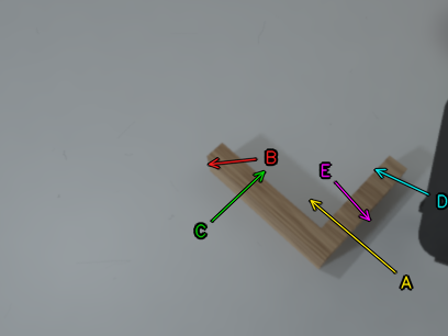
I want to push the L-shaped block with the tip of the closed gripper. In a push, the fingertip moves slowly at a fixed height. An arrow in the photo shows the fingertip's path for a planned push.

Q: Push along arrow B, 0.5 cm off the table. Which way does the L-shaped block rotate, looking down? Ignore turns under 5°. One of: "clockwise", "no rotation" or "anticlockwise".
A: anticlockwise
